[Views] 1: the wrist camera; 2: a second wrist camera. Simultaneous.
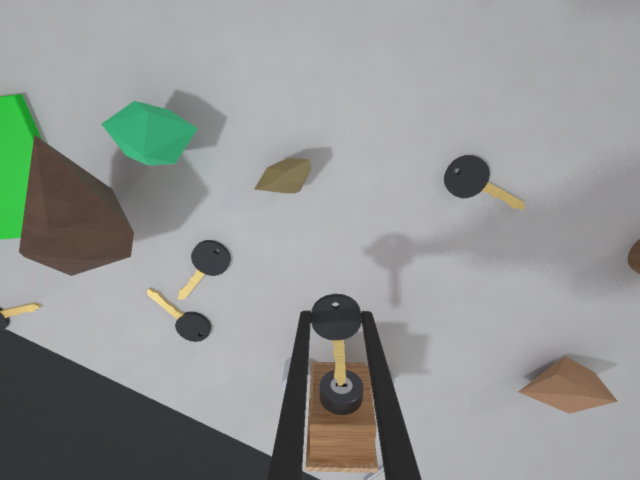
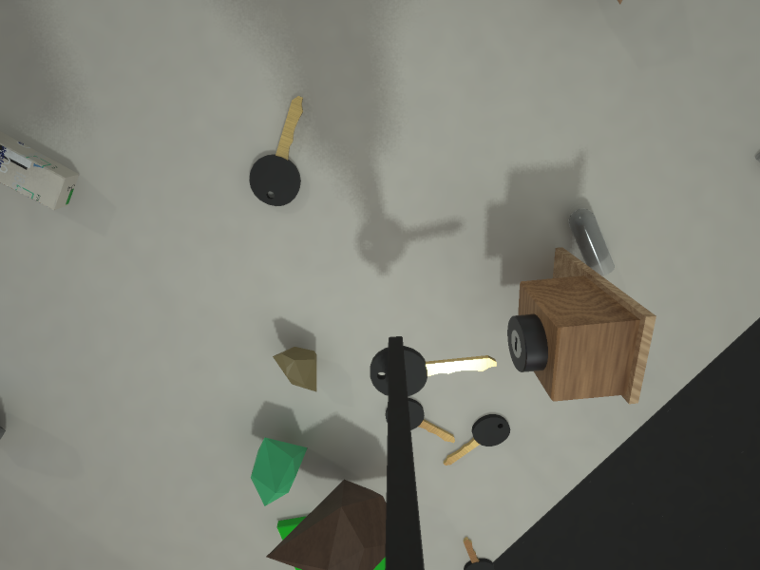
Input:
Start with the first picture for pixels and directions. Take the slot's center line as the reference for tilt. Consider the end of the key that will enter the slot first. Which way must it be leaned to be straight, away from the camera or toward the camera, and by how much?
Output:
Away from the camera, 4°

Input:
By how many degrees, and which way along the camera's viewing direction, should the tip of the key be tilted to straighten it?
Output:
4° away from the camera

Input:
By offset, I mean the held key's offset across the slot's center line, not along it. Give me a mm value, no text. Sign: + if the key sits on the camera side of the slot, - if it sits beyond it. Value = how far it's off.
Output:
10.7

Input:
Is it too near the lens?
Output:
Yes

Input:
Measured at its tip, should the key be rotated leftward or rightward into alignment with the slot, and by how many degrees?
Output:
Leftward, 4°

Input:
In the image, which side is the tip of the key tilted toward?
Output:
Right

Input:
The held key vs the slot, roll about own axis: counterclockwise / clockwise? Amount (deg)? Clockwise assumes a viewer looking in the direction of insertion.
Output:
0°
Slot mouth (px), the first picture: (341, 385)
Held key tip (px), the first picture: (339, 384)
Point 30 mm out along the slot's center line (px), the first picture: (342, 345)
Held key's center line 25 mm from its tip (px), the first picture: (337, 346)
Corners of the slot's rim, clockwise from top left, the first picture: (335, 383), (347, 383), (347, 386), (335, 386)
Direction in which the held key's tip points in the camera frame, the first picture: [0.06, 0.93, 0.37]
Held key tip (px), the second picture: (495, 362)
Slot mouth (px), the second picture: (516, 343)
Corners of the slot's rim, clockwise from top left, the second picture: (515, 335), (517, 338), (516, 351), (514, 348)
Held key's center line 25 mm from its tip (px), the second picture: (438, 368)
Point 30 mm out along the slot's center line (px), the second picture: (450, 350)
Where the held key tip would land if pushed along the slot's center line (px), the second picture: (524, 359)
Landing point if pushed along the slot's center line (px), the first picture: (339, 400)
